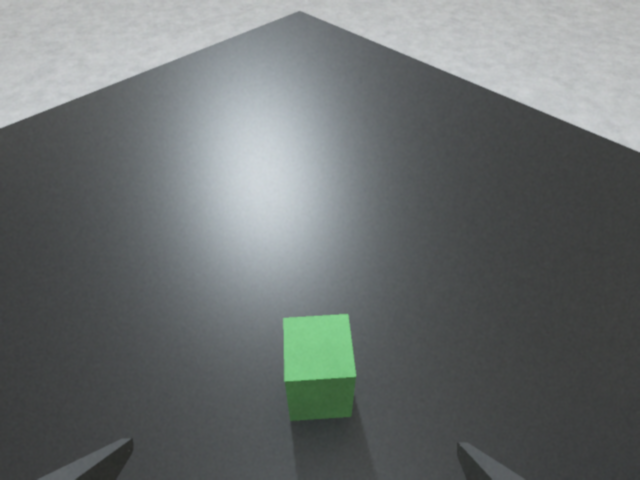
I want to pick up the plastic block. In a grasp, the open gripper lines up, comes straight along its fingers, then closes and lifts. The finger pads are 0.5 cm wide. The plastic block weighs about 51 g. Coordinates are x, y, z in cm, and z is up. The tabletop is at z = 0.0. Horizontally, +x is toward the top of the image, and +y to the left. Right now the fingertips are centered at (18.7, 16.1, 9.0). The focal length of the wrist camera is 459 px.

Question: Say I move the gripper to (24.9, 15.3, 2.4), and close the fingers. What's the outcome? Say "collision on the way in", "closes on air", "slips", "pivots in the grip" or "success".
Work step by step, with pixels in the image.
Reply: Open fingertips: (216, 366) and (420, 368)
Their height above the table: 2.4 cm
Way in: clear.
The fingers overlap it by 3.0 cm from their tips.
Width at the pads: 3.4 cm
Once gripped, the pads press on it head-on.
Weight: about 51 g
Center of mass: (318, 368)
The pads can hold that.
Answer: success

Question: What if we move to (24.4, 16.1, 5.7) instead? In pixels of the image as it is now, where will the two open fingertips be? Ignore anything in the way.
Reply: (187, 342) and (417, 345)

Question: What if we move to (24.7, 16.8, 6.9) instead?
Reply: (167, 324) and (405, 326)

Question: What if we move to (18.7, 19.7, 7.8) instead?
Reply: (41, 456) and (346, 460)
